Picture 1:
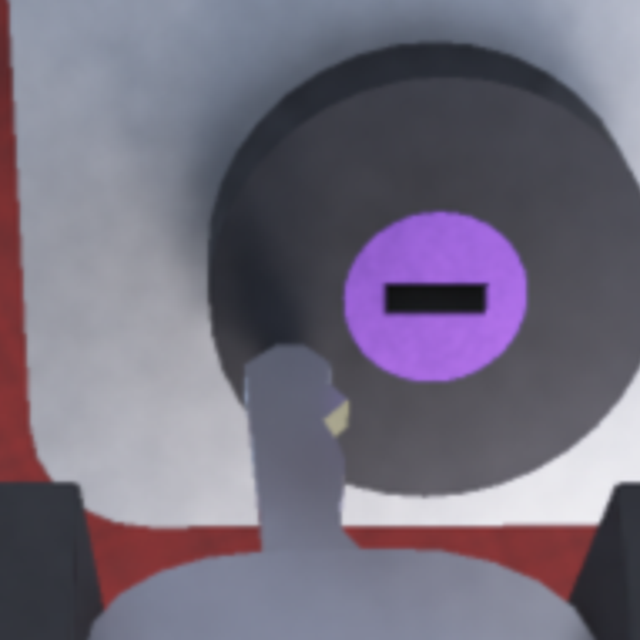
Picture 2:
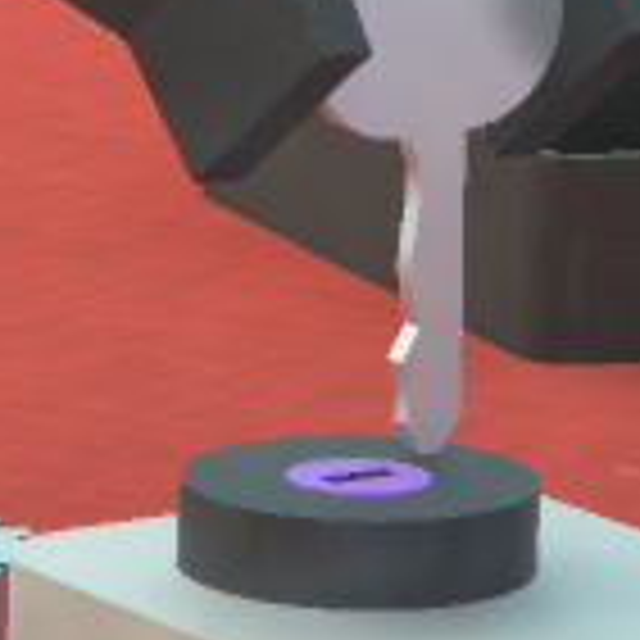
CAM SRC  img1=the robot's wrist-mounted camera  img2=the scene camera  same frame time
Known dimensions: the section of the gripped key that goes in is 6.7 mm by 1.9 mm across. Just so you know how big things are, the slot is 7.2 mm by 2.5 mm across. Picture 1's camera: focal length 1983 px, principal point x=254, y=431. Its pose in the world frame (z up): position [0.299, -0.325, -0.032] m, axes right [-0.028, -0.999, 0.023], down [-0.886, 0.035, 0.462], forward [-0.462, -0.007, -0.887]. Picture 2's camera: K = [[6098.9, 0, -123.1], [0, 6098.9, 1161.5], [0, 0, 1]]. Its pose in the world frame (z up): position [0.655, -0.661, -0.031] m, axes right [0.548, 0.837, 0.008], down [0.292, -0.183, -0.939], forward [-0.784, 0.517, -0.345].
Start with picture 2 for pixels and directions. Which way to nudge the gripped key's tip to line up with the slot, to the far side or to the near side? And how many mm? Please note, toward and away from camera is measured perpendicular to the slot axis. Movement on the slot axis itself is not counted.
Near side, 9.5 mm

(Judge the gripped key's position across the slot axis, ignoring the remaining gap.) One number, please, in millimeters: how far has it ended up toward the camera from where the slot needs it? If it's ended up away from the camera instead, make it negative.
-9.5 mm

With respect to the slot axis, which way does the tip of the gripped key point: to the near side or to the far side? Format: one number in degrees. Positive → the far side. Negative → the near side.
1.0

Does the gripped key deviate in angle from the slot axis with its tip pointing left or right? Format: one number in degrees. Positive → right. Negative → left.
1.5
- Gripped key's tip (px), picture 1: x=289, y=358
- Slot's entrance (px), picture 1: x=435, y=298
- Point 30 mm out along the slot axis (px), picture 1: x=490, y=514
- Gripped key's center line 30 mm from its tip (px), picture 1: x=326, y=585
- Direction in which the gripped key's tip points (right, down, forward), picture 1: [-0.05, -0.46, 0.88]
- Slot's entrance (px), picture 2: x=359, y=476
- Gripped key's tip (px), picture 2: x=423, y=450
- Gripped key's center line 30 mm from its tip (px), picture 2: x=427, y=114
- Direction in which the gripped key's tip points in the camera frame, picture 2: [0.02, 0.93, 0.36]
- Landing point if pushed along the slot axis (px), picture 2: x=422, y=452
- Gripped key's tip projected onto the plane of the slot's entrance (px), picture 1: x=289, y=356

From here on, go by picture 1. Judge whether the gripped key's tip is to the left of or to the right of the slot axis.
Left

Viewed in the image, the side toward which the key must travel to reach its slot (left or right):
Right
